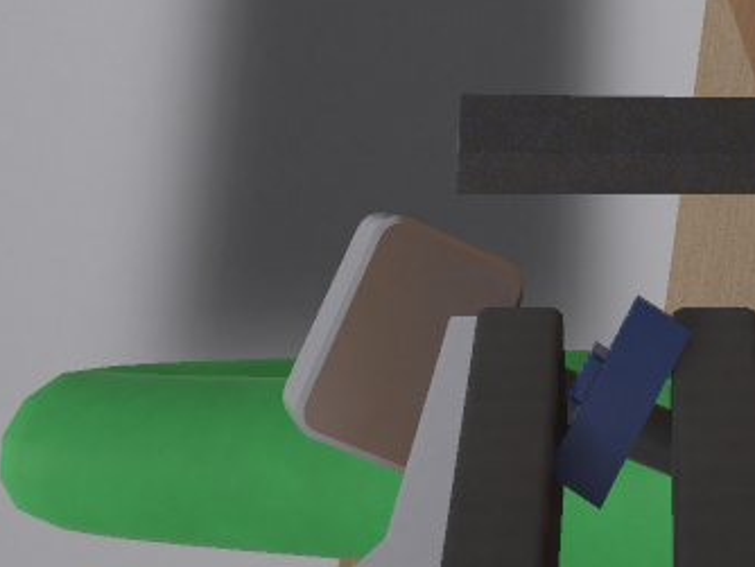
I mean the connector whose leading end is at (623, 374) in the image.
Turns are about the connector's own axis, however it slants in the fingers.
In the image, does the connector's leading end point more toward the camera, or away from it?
away

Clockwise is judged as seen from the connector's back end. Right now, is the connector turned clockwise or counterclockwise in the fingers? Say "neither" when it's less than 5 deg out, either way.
clockwise
